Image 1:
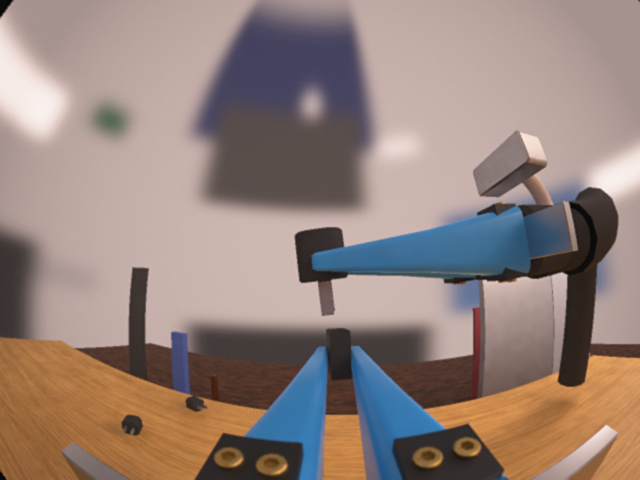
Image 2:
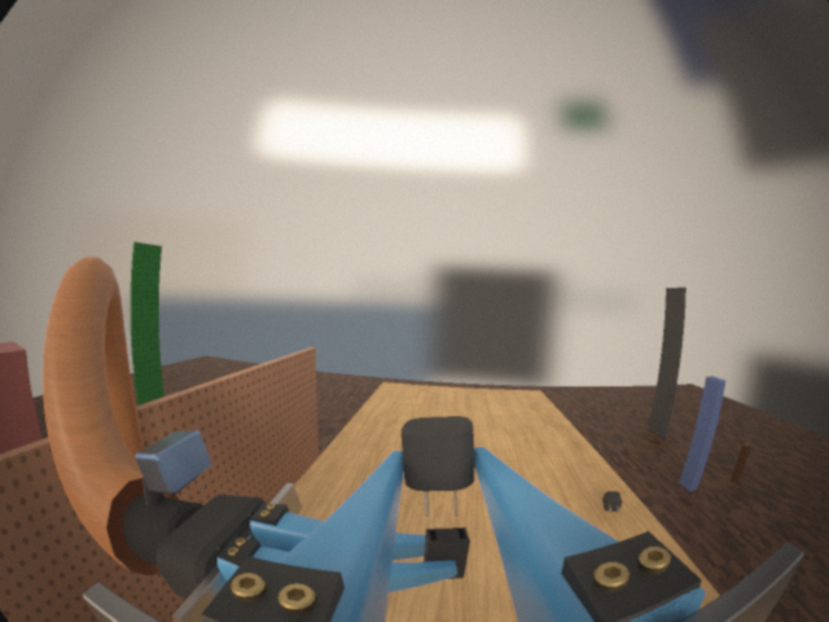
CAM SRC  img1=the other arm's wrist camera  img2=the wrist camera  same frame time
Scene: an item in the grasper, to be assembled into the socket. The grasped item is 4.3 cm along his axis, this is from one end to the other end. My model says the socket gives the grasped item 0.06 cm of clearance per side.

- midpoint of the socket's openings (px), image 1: (337, 329)
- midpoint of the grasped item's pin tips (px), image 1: (328, 313)
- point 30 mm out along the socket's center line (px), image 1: (334, 275)
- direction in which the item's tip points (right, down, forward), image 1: [0.12, 0.98, -0.15]
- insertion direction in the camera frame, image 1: [0.05, 0.97, -0.25]
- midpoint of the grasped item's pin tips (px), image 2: (441, 513)
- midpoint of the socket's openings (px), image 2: (447, 534)
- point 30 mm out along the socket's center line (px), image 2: (453, 479)
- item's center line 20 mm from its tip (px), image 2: (439, 474)
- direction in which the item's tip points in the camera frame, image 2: [0.06, 1.00, -0.07]
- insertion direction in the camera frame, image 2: [-0.05, 1.00, 0.01]
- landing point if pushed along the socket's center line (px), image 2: (440, 528)
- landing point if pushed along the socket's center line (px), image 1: (329, 330)

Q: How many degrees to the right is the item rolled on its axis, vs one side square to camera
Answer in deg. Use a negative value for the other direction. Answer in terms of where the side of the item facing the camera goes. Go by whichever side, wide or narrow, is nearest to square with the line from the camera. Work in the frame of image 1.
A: -4

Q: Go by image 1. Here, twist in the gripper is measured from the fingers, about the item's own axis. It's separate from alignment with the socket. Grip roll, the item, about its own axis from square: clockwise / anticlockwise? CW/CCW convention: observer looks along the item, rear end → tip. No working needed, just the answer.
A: clockwise

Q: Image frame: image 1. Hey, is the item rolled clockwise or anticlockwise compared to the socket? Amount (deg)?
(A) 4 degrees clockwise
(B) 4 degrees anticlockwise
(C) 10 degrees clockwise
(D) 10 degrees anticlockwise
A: C

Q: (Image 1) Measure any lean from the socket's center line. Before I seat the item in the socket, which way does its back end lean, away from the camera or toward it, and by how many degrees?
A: Toward the camera, by 6 degrees.

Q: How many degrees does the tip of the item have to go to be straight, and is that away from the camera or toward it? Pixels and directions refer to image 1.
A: 6°, toward the camera

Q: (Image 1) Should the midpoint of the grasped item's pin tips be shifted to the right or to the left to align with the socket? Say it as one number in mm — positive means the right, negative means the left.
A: 4.1

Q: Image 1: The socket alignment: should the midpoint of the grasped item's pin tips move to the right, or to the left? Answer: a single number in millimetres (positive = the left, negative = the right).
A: -4.1

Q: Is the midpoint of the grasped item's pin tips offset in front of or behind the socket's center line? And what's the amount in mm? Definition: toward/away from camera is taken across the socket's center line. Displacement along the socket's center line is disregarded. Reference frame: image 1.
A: 3.2 mm in front

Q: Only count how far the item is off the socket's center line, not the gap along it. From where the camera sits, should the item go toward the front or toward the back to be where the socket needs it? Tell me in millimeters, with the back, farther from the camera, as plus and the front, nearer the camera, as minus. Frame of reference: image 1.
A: +3.2 mm

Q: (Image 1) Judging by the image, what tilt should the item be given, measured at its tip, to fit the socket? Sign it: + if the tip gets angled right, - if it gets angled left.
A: -4°

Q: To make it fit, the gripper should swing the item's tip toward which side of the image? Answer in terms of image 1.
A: Left
